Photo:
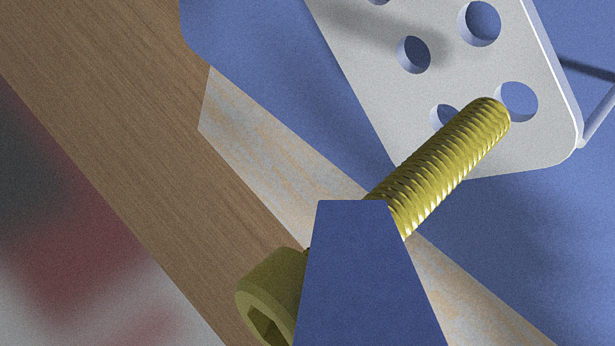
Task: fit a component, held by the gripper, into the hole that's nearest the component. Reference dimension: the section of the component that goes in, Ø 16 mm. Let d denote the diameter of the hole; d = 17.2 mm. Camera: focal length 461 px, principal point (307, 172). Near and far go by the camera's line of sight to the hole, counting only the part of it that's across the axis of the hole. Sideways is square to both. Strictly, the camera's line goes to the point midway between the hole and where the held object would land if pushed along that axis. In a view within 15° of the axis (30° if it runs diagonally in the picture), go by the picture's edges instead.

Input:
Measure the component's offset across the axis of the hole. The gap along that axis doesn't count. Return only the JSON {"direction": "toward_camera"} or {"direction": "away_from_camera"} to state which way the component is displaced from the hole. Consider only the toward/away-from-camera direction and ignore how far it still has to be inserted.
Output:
{"direction": "toward_camera"}

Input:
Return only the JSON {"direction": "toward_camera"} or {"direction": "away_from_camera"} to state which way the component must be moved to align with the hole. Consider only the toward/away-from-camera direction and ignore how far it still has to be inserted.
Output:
{"direction": "away_from_camera"}

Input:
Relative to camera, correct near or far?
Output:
Far

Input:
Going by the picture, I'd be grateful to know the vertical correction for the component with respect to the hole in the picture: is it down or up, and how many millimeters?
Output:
Down, 2.8 mm
